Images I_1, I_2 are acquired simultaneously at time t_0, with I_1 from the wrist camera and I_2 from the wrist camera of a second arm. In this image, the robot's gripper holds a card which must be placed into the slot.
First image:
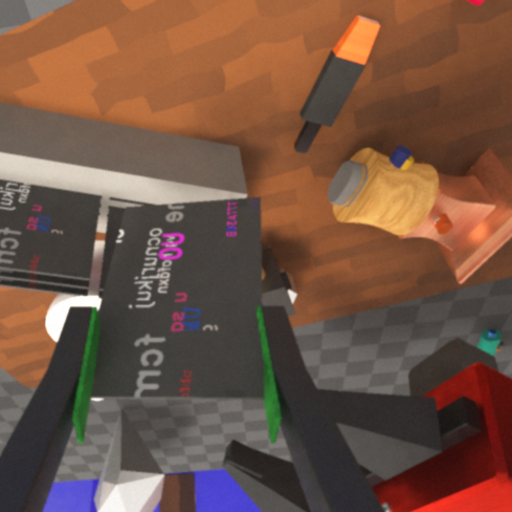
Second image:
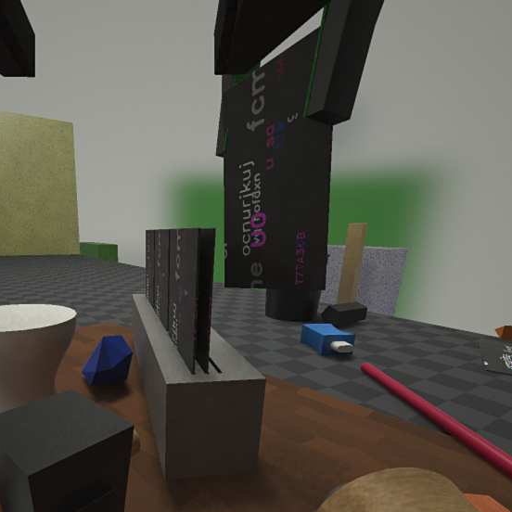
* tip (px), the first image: [191, 202]
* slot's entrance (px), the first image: [167, 207]
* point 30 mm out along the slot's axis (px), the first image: [168, 252]
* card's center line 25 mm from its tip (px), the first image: [185, 246]
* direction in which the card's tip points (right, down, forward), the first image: [0.10, -0.74, 0.66]
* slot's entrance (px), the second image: [202, 349]
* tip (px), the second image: [267, 288]
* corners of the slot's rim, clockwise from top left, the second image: [187, 333], [190, 333], [222, 372], [217, 372]
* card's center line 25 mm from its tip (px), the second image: [268, 227]
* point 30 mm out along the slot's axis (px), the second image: [205, 282]
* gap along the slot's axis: 28 mm
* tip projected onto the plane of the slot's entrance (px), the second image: [261, 350]
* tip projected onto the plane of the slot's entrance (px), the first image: [189, 162]
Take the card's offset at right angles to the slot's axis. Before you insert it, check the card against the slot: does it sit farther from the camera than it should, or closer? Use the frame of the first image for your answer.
Closer
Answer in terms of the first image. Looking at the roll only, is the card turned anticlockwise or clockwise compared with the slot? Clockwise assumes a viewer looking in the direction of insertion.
anticlockwise
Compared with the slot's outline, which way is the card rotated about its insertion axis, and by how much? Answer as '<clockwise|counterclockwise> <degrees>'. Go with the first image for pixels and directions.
counterclockwise 22
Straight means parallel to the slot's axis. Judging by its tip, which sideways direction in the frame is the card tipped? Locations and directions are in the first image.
Right
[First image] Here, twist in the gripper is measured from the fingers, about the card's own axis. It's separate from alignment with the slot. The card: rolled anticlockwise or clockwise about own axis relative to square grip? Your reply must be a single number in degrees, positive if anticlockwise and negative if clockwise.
10
